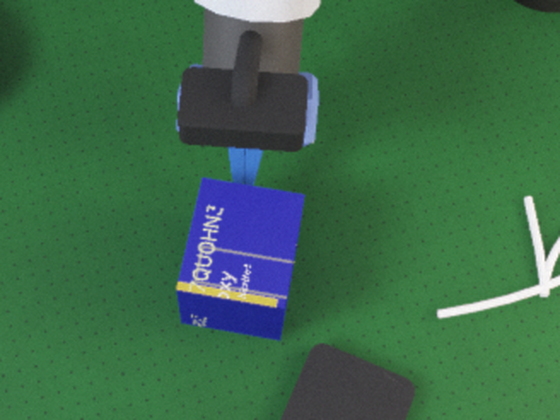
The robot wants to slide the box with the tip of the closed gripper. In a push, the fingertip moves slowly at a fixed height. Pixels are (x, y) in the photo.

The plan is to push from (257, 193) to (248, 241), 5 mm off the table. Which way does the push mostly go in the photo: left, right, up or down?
down

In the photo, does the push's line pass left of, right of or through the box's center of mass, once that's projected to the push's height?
Through it

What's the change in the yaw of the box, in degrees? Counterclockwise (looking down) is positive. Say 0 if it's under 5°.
0
